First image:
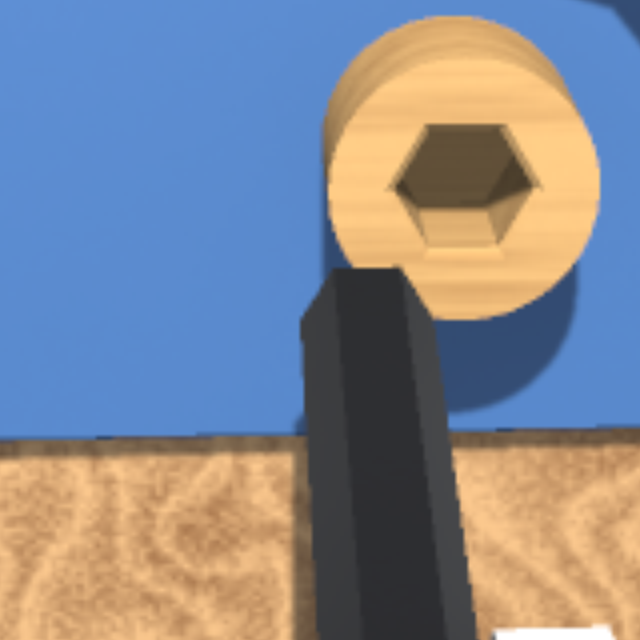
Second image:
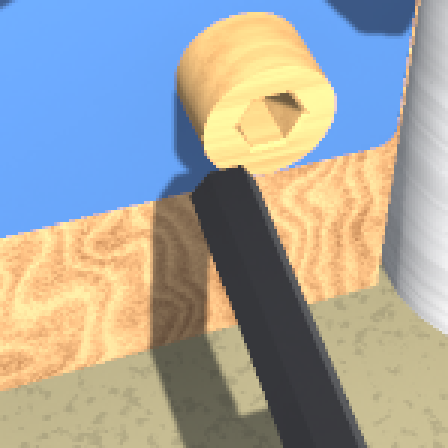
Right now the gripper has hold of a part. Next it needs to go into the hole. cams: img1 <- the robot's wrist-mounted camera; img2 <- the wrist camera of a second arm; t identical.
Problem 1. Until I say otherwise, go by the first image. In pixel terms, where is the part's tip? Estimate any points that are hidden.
[366, 315]

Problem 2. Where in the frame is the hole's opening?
[464, 191]

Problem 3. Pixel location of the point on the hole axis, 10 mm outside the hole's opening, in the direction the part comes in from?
[478, 236]

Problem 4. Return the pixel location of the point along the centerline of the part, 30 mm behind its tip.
[389, 554]

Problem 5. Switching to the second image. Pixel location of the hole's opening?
[270, 122]

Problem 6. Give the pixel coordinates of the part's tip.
[221, 185]

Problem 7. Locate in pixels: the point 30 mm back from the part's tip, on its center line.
[303, 390]

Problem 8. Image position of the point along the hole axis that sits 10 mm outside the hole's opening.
[299, 174]

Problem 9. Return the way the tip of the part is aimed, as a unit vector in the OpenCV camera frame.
[-0.36, -0.66, 0.66]

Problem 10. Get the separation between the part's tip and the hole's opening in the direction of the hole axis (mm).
0.7 mm

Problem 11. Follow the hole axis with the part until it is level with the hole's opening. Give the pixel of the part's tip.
[220, 181]

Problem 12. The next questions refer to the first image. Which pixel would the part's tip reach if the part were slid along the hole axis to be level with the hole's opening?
[365, 312]

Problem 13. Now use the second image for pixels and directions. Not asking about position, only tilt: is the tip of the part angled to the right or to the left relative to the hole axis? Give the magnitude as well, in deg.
Right, 4°

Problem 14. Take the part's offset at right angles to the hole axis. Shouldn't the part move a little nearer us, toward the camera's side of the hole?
Yes

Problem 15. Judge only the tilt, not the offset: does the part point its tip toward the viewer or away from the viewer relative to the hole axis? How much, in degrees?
Toward, 8°

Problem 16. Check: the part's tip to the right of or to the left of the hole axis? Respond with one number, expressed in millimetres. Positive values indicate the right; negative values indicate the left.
-9.3

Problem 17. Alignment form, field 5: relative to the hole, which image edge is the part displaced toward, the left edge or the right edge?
Left edge

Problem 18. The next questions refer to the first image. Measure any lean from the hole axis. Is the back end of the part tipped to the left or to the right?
left

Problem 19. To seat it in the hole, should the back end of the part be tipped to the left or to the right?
right
